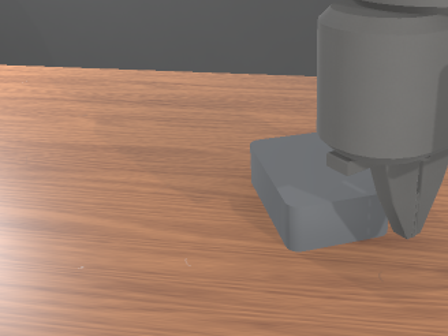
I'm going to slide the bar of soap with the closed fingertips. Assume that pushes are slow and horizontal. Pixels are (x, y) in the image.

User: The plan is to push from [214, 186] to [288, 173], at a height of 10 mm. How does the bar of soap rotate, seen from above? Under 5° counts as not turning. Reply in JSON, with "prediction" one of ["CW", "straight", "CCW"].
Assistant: {"prediction": "CW"}

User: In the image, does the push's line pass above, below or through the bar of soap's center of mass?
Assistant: Above it

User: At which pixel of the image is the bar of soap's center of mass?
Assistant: [314, 184]

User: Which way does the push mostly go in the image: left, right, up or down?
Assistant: right
